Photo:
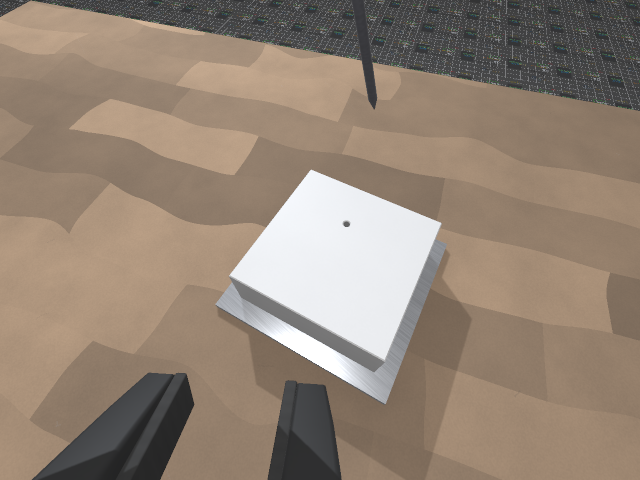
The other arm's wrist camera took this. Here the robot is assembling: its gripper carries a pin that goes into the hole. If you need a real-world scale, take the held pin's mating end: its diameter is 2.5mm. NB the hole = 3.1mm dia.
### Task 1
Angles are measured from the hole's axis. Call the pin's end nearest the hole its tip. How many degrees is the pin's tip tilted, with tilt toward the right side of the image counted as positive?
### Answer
14°

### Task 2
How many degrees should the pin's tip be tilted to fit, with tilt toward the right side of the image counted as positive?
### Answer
-14°

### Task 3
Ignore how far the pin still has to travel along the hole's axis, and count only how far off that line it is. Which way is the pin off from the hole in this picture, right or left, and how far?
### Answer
Right, 3.2 mm

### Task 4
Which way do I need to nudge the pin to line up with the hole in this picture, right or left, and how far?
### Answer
Left, 3.2 mm

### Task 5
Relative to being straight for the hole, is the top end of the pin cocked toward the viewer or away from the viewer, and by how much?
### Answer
Toward the viewer, 11°

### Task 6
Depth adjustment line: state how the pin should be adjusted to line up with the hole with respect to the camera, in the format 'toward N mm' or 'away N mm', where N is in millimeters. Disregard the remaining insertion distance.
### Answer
away 3.6 mm

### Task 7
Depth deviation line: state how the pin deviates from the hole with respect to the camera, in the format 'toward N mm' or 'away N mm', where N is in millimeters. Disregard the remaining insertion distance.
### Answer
toward 3.6 mm

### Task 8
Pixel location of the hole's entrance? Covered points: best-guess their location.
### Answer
(346, 223)

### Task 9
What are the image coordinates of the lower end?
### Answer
(374, 109)

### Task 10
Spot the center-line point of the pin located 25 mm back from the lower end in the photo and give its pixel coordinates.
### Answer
(360, 20)

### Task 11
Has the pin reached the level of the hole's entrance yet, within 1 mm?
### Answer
no

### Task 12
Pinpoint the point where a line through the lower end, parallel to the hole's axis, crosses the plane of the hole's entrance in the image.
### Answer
(352, 231)

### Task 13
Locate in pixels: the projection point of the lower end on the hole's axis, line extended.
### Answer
(364, 100)

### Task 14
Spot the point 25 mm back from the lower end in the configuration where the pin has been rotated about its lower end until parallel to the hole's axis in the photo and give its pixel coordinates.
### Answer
(392, 6)
